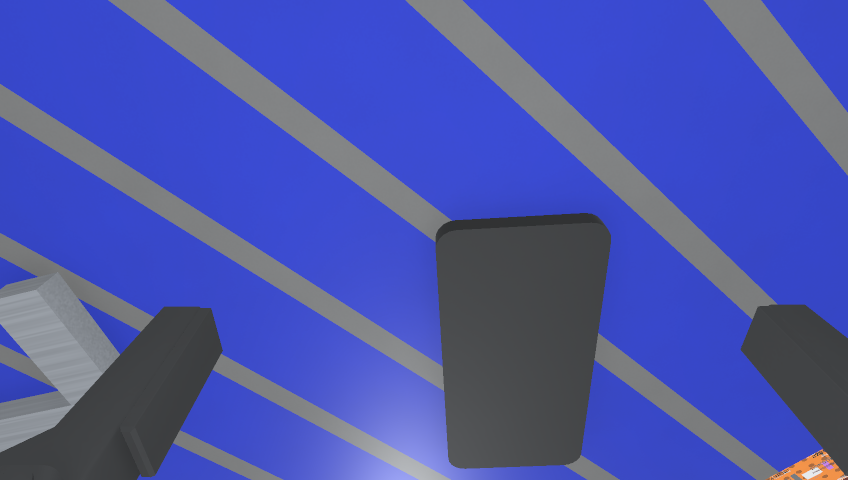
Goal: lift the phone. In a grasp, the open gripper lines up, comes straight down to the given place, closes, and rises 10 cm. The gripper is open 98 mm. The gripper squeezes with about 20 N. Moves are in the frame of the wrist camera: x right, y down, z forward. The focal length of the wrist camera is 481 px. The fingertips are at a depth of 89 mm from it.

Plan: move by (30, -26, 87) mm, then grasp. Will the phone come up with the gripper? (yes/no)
no
